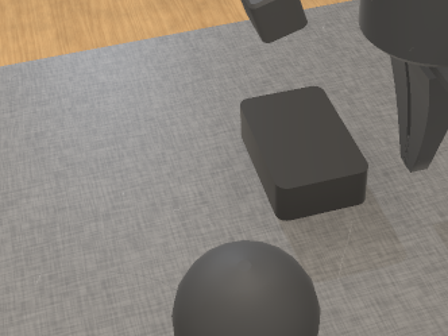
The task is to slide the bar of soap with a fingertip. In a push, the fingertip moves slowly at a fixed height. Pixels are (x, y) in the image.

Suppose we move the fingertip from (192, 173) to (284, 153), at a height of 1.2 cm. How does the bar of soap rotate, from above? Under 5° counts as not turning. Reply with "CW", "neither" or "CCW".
neither
